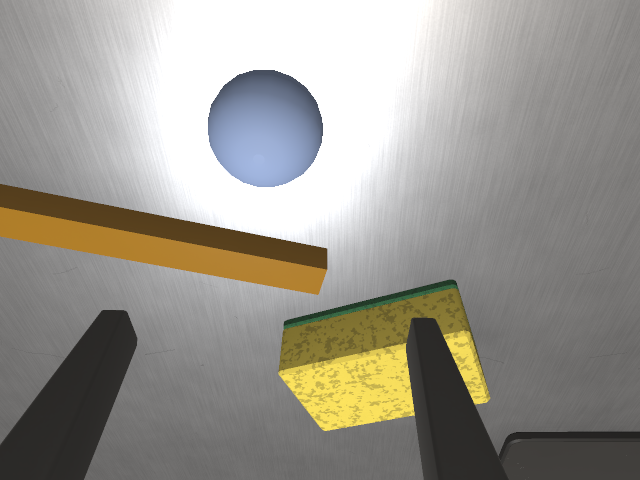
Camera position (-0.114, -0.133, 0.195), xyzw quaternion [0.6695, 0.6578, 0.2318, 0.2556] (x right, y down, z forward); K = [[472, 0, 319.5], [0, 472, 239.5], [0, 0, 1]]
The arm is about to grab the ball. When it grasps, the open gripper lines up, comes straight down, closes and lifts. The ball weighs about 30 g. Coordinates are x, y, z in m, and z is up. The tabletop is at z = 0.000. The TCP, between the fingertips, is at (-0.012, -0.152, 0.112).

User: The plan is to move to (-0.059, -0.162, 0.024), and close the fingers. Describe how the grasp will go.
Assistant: The fingers miss it, and close on air.

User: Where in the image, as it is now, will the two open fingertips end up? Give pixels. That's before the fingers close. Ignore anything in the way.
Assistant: (146, 43) and (361, 47)

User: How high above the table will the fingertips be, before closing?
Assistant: 0.024 m

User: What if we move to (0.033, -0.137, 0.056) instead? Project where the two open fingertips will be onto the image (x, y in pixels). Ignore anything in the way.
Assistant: (239, 291) and (418, 295)

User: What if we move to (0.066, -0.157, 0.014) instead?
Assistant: (223, 277) and (363, 280)

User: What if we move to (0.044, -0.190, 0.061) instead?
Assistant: (121, 315) and (294, 320)

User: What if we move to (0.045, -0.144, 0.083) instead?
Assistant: (214, 360) and (404, 365)
